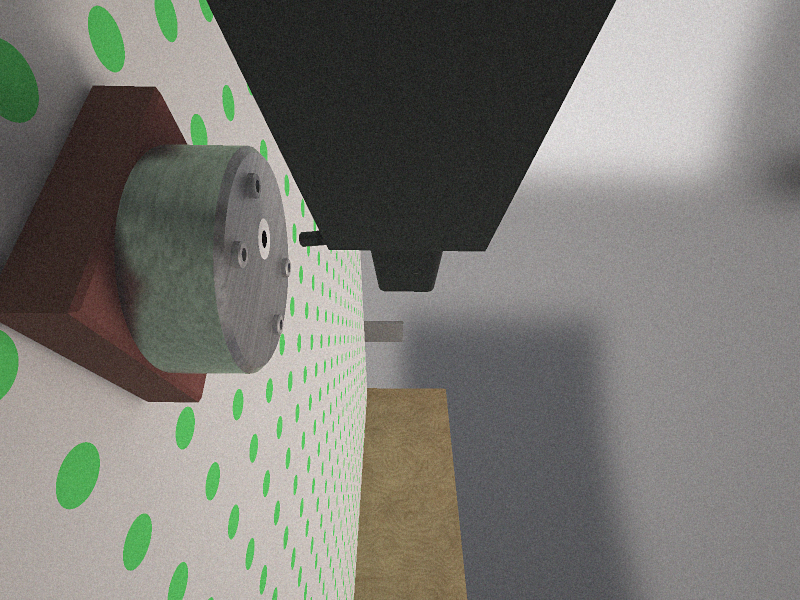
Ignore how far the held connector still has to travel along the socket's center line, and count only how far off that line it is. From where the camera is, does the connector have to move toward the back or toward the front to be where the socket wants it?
back
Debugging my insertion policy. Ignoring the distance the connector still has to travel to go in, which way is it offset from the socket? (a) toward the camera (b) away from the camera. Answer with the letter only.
a
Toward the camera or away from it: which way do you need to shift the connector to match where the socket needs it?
Away
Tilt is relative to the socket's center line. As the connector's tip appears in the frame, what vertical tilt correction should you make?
Tip tilted up
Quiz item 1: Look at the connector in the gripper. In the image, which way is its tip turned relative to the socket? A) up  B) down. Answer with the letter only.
B
